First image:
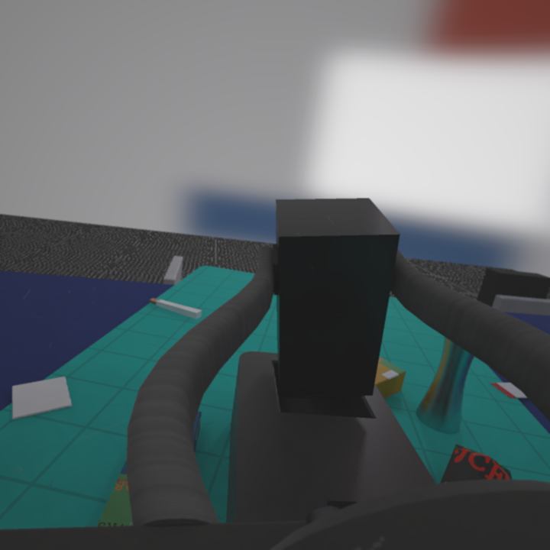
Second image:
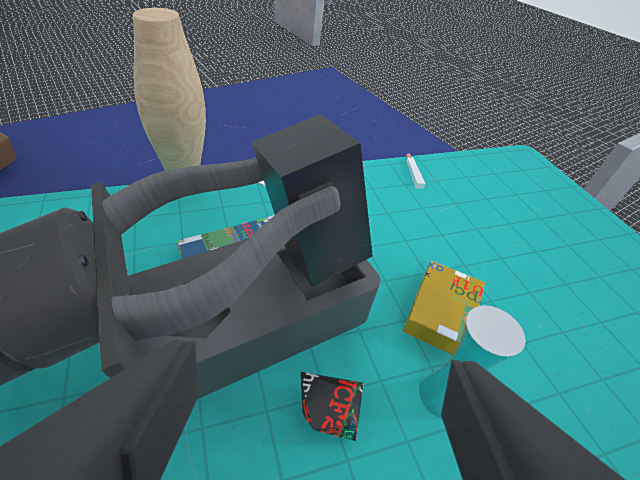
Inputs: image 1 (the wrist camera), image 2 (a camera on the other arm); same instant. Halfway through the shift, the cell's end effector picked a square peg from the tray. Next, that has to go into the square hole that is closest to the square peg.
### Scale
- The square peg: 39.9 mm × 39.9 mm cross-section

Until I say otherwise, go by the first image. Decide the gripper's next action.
Tilt the square peg's rear end 5° right and 15° away from the camera, pivoting on its lower end. Turn it 3° counterclockwise, as seen from its rear end. Shift the square peg 1 mm right and 3 mm toward the camera. Then push it straight in.
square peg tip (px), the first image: x=320, y=363
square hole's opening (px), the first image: x=318, y=386
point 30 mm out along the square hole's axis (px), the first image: x=329, y=328
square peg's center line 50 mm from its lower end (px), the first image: x=326, y=272
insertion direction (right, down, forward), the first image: [-0.14, 0.95, 0.26]
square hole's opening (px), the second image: x=320, y=263
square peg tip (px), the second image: x=326, y=251
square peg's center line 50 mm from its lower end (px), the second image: x=312, y=184
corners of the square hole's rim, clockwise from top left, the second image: x=276, y=251, x=331, y=233, x=364, y=276, x=307, y=299
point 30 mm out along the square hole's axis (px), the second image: x=325, y=229
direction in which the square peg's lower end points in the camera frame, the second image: [0.19, 0.72, 0.67]
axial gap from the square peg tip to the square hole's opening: 10 mm
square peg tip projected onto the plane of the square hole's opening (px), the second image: x=325, y=261
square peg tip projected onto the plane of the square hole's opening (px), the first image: x=316, y=381
